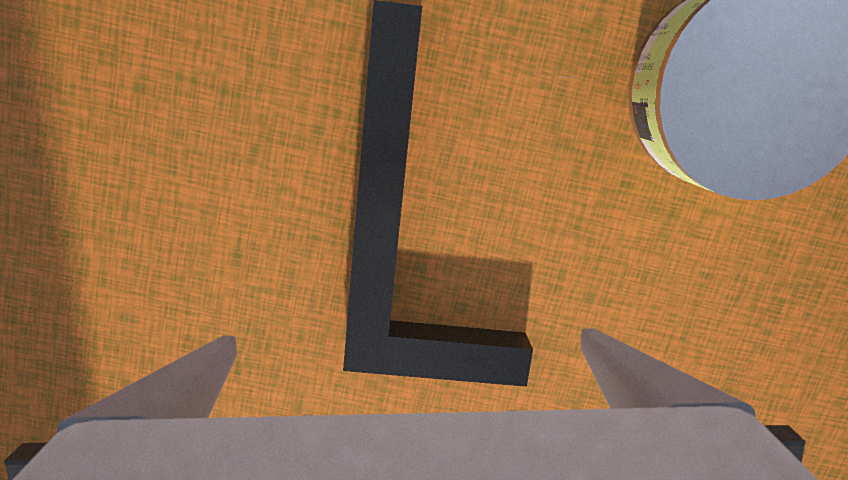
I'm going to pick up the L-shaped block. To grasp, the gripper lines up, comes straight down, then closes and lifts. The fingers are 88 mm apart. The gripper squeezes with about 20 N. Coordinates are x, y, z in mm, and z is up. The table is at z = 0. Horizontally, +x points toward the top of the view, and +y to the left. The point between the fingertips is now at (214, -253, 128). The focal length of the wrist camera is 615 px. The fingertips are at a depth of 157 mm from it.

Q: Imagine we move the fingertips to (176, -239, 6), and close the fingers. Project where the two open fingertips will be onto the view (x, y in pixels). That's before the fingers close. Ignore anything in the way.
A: (283, 305) and (473, 302)

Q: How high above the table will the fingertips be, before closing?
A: 6 mm

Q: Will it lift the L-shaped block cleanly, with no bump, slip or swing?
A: Yes
